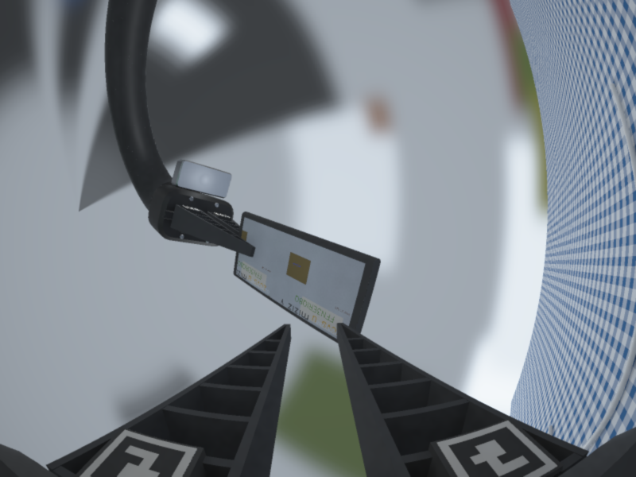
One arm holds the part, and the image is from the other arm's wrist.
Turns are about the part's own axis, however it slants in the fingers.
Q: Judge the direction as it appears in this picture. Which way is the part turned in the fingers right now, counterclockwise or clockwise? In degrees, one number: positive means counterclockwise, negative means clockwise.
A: 8

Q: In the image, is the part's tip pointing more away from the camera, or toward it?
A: toward

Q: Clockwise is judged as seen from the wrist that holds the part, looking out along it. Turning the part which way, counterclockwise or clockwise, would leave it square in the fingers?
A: counterclockwise

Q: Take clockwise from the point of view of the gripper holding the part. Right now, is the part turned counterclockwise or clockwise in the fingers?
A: clockwise

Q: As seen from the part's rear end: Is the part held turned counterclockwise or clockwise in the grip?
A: clockwise
